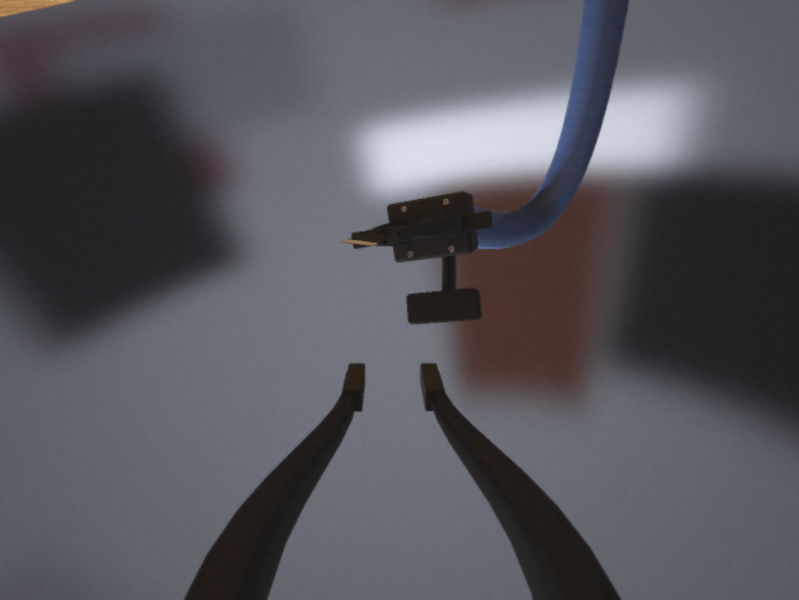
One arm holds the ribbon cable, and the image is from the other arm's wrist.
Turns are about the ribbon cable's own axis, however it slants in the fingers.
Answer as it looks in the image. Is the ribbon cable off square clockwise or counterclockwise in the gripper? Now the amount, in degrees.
16° clockwise
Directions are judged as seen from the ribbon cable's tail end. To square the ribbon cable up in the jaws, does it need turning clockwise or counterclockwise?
clockwise
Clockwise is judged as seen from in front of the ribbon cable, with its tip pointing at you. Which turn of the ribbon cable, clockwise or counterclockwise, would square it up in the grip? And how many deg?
16° counterclockwise
